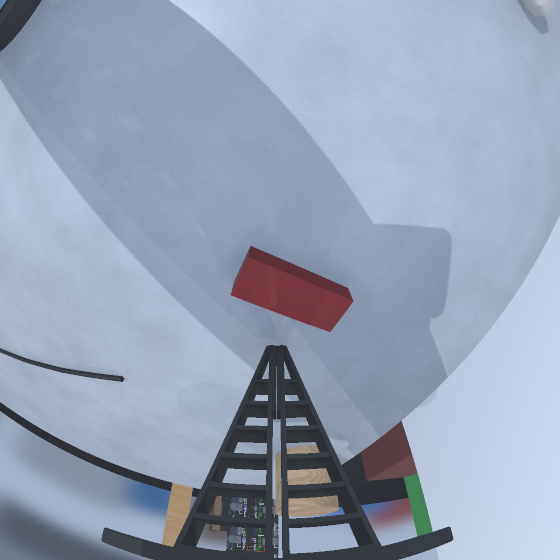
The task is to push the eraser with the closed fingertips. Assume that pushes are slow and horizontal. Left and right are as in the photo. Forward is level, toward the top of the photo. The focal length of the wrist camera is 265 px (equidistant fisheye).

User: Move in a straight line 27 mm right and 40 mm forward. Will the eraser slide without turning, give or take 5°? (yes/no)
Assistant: no

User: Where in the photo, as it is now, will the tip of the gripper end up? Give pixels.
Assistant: (335, 287)
